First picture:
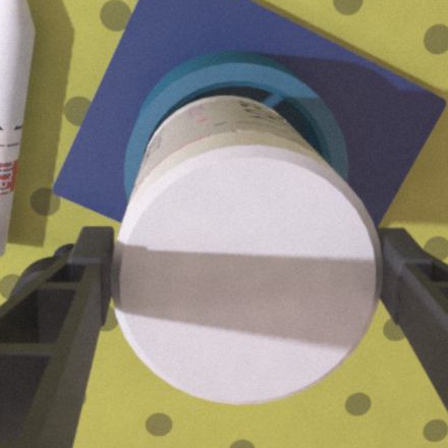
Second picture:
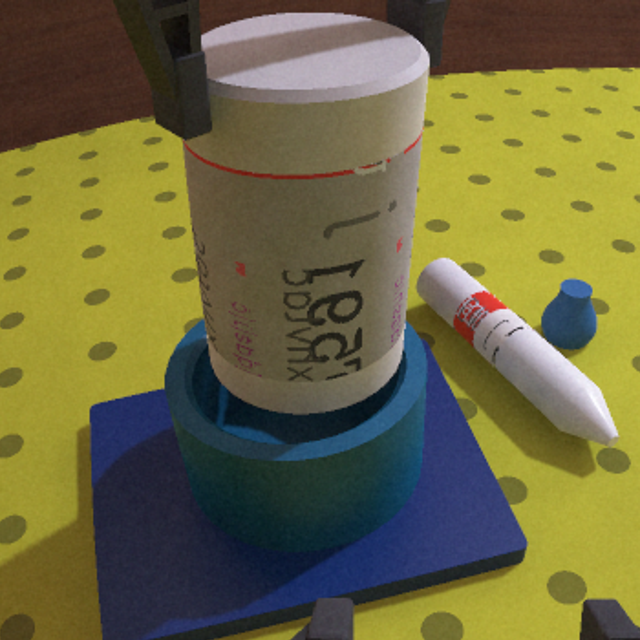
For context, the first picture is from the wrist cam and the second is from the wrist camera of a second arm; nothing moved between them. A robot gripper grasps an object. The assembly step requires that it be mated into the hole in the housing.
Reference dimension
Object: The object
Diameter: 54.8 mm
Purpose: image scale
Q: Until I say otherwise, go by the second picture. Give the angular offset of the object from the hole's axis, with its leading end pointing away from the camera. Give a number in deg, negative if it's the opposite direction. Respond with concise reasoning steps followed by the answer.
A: If it were straight, the object would be seen about 51° from end-on
It's seen about 48° from end-on
Its rear end leans 51 - 48 = 3° toward the camera, so its leading end points away from the camera
Answer: 3
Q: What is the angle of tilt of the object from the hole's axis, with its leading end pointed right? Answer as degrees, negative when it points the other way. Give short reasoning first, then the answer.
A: Leading end at (306, 348)
50 mm back along its center line: (302, 197)
If it were straight, that would be at (295, 193)
The difference has a component of 6.6 px right
At about 4.11 px/mm, that's 6.6 / 4.11 = 1.6 mm
Its rear end leans asin(1.6 / 50) = 2° that way, so its leading end points left
Answer: -2
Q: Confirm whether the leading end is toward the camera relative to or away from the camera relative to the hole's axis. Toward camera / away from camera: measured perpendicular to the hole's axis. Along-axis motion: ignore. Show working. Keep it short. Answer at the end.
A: The second picture: leading end at (306, 348), hole at (294, 363)
The first picture: leading end at (225, 177), hole at (237, 175)
Let g be the gap along the axis, d the offset away from the second picture's camera, and s the offset to the right in the second picture
s ≈ 3.7 mm
In the second picture it looks 3.7 mm out along the axis: 0.76 g + 0.64 d - 0.01 s = 3.7
In the first picture it looks -4.2 mm across the axis (right is positive): -0.74 d - 0.67 s = -4.2
Solving: g = 3.0 mm, d = 2.3 mm
Answer: Away
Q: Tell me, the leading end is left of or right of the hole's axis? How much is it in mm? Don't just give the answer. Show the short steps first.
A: Leading end at (306, 348), hole at (294, 363)
Gap along the axis ≈ 2.9 mm
Pushed straight in, it lands at (306, 356)
Its miss has a component of 12.9 px right
Scale that way ≈ 3.49 px/mm
Offset = 12.9 / 3.49 = 3.7 mm
Answer: 3.7 mm right
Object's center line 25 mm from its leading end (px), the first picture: (229, 197)
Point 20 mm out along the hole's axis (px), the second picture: (289, 306)
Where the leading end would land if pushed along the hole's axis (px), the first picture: (224, 175)
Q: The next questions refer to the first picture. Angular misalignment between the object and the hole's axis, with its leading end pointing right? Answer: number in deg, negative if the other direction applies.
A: -1
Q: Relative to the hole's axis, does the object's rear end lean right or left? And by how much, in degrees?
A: 1 degree right
